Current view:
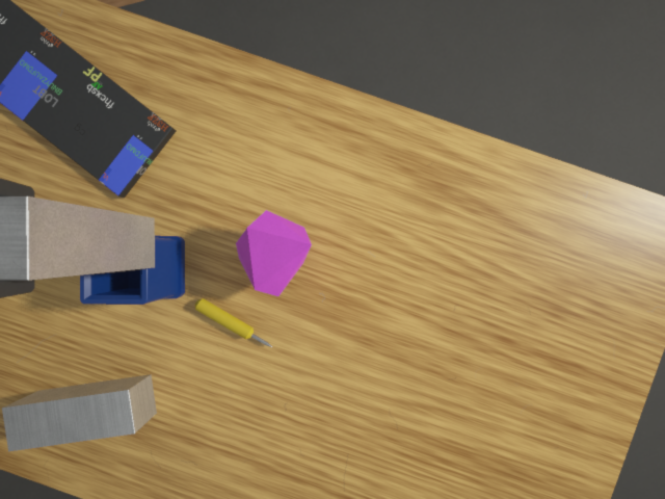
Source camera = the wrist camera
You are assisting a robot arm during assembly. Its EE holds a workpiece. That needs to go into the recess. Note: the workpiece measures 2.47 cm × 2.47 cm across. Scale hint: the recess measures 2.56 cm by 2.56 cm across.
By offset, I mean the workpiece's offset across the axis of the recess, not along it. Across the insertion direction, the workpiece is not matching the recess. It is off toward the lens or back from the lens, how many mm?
Toward the lens, 10.4 mm.
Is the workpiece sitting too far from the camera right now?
No
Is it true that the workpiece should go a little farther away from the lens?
Yes
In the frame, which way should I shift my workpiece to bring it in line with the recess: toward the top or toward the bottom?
bottom
